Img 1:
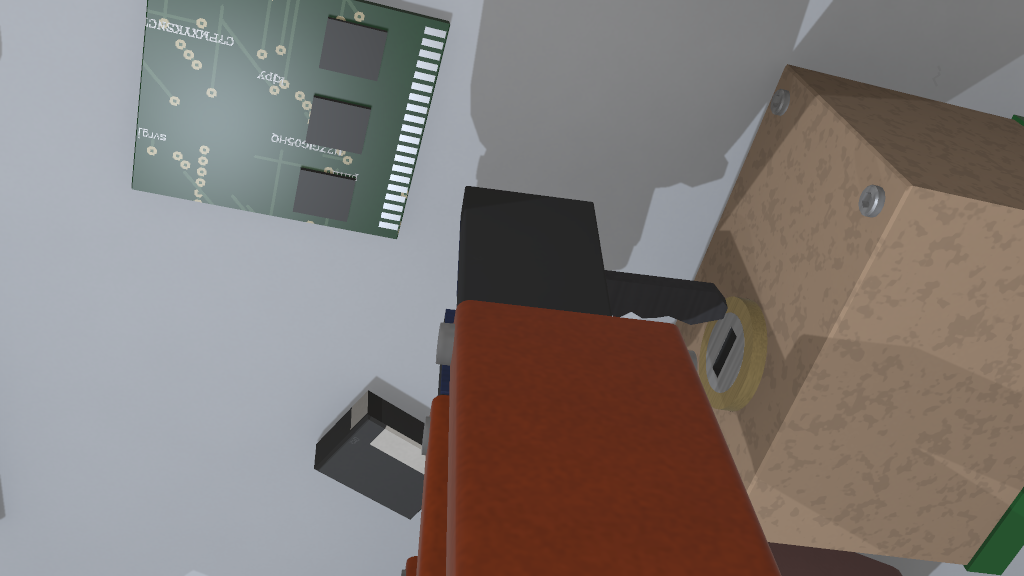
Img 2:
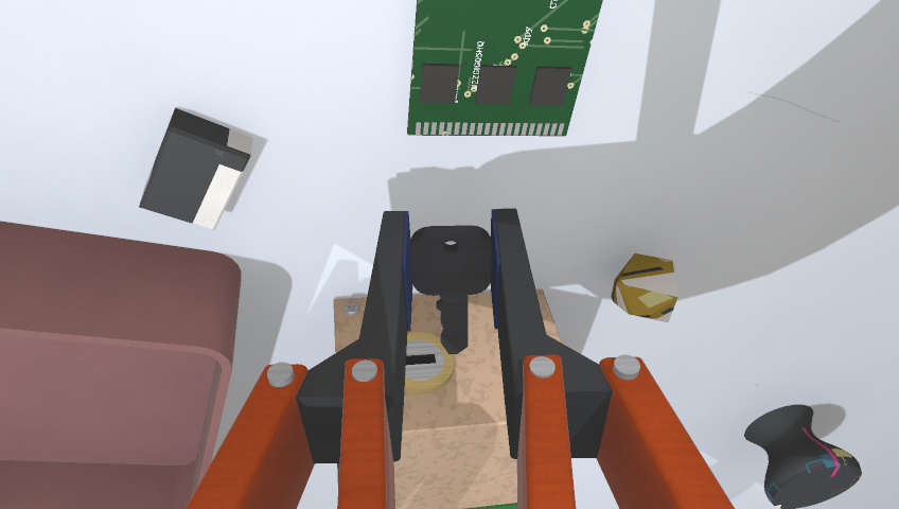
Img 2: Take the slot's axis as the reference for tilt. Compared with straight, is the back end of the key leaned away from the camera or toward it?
Away from the camera
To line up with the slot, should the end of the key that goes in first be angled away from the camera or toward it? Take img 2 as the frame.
away
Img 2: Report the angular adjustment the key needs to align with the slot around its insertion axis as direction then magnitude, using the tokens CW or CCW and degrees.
CCW 8.5
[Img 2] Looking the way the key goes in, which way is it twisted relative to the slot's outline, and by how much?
Clockwise, 8.5°
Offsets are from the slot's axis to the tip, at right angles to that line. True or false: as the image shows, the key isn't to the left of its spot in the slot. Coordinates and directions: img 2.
True
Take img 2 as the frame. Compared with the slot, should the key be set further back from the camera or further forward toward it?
Further forward
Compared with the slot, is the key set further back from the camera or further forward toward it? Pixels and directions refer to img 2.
Further back
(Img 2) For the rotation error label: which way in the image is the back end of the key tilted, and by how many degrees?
Left, 6.9°
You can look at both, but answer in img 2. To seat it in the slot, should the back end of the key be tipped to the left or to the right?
right
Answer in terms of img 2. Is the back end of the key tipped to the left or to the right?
left
